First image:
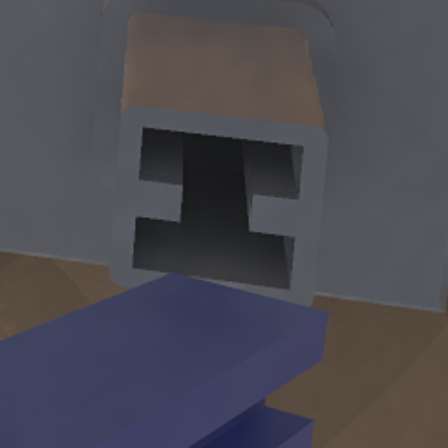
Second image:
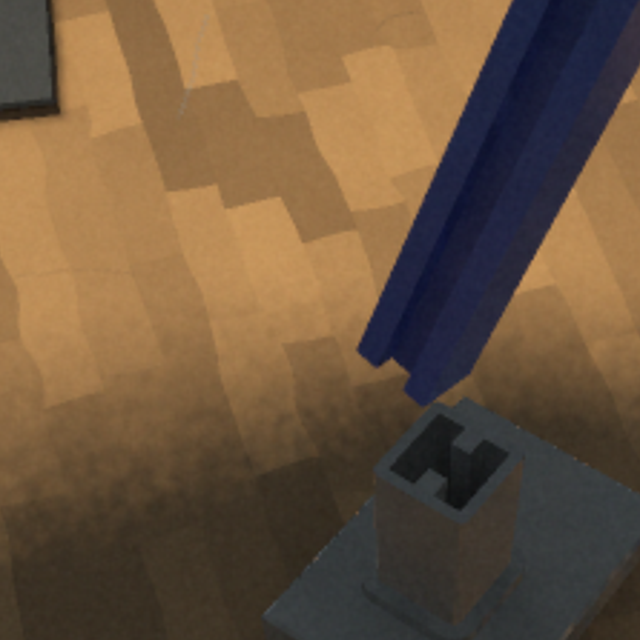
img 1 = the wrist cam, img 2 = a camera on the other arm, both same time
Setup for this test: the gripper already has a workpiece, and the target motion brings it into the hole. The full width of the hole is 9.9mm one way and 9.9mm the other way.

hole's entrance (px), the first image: [216, 208]
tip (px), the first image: [238, 368]
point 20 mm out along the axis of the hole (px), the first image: [223, 346]
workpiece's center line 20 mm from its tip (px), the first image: [125, 433]
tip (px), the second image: [413, 363]
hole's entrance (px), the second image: [449, 461]
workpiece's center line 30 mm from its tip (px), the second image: [549, 91]
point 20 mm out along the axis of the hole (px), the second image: [456, 328]
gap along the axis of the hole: 14 mm
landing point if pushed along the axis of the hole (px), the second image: [412, 451]
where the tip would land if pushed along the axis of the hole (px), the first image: [232, 270]
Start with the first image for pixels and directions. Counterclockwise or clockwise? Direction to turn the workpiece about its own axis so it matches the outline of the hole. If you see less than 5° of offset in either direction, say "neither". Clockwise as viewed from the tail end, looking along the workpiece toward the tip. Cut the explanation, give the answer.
neither
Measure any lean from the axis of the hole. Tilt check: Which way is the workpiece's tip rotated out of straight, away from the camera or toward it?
The tip is rotated 16° away from the camera.
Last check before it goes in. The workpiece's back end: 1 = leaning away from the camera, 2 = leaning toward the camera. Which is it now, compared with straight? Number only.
2
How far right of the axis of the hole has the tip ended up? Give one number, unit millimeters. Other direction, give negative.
1
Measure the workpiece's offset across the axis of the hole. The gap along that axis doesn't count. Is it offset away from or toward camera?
Away
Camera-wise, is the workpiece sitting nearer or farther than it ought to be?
farther
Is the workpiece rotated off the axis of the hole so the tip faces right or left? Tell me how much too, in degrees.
right, 16°
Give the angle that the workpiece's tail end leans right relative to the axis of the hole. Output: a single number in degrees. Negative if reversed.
-16
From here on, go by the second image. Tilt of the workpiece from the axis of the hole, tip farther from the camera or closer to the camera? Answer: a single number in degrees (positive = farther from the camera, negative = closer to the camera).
-8
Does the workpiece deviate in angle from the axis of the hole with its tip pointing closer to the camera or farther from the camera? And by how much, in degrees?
closer, 8°
